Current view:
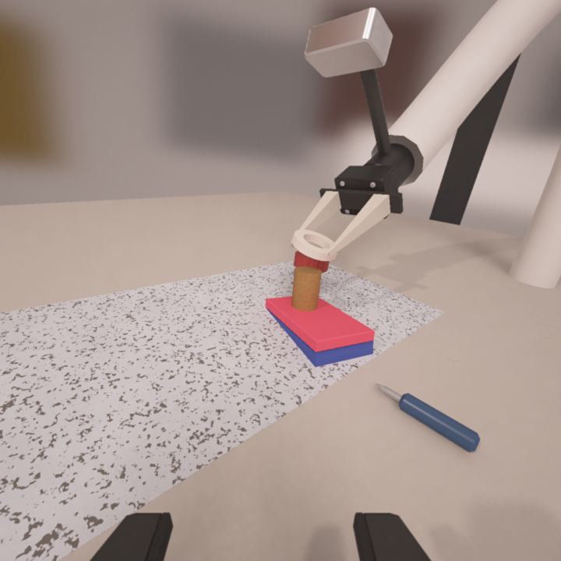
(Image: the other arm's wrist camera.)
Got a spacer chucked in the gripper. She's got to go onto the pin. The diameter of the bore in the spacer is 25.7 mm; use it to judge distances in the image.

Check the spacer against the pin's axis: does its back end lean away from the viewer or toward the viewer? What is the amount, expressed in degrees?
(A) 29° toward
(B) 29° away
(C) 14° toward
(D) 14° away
C
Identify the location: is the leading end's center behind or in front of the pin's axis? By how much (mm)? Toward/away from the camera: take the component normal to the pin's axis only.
Hard to tell from this view: probably between 1 mm in front and 15 mm behind. A closer look or another angle would help.
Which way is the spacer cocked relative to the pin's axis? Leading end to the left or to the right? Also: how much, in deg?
16° left
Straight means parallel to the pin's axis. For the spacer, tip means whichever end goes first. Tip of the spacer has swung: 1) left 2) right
1
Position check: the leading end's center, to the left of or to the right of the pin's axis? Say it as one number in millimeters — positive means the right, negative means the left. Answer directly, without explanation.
3
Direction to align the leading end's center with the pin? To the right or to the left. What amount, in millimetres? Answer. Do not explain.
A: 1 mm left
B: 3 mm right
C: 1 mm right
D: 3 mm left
D
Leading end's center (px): x=313, y=248
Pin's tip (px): x=308, y=269
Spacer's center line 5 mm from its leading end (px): x=315, y=243
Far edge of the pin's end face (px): x=308, y=266
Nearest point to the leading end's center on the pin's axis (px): x=310, y=249
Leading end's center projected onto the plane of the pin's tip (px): x=311, y=268
